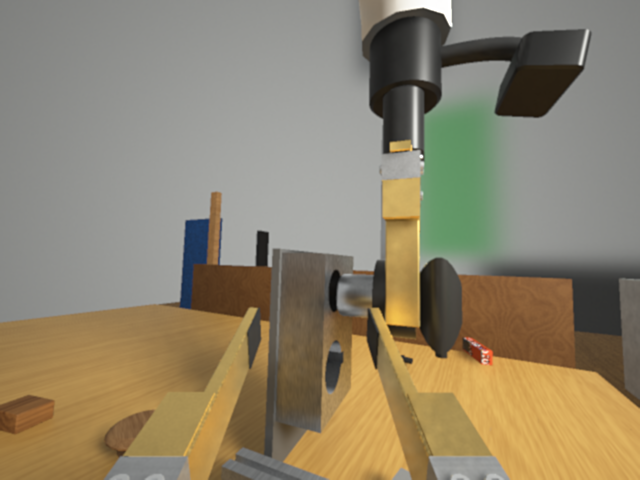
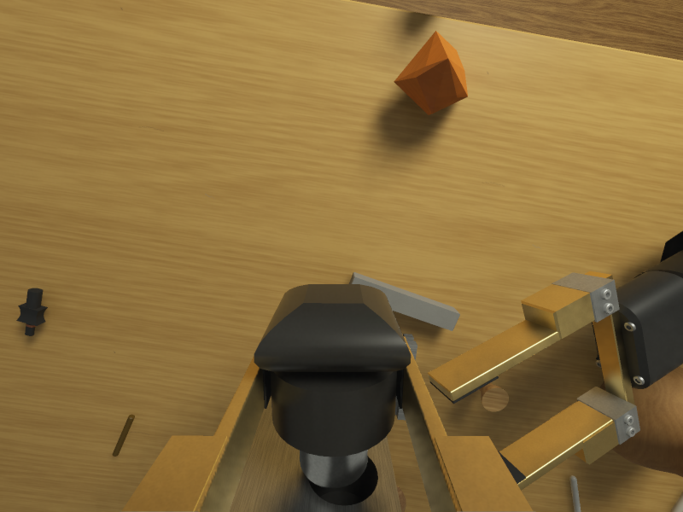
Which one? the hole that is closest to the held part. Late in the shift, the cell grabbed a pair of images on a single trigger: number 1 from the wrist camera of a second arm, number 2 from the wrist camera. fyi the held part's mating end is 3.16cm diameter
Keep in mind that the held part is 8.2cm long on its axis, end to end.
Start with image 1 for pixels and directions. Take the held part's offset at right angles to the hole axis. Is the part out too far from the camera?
Yes
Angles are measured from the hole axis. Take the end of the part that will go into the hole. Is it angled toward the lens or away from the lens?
Toward the lens
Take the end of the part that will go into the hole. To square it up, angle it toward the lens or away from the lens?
Away from the lens
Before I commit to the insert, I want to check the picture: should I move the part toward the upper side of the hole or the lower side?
Move it toward the upper side in the picture.
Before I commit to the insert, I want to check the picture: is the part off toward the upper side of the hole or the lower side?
It's off toward the lower side in the picture.
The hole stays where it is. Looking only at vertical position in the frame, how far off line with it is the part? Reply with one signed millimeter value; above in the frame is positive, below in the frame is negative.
-2.6 mm
